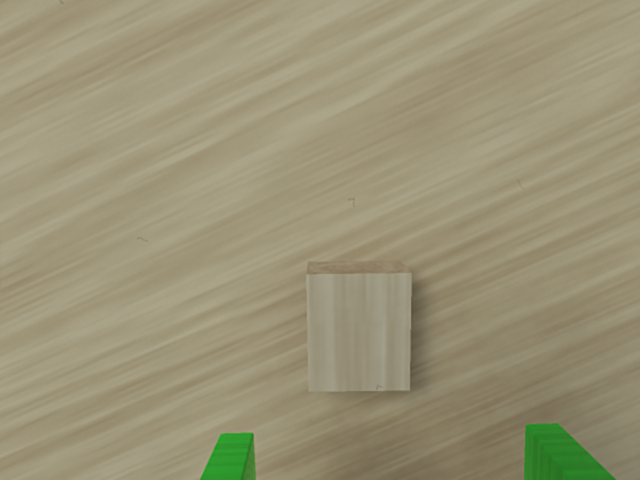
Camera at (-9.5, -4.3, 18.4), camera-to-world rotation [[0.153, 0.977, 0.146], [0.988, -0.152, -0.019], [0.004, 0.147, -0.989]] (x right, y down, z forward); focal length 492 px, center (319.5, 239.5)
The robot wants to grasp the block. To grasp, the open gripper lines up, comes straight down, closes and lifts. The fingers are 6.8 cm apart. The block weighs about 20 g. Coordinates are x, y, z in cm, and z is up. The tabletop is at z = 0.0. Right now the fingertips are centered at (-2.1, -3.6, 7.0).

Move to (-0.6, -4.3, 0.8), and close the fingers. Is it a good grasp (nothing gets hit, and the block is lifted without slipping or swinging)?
No.

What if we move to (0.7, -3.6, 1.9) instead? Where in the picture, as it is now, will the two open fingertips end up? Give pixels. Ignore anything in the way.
(286, 449) and (473, 443)

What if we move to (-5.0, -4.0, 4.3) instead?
(236, 322) and (465, 315)
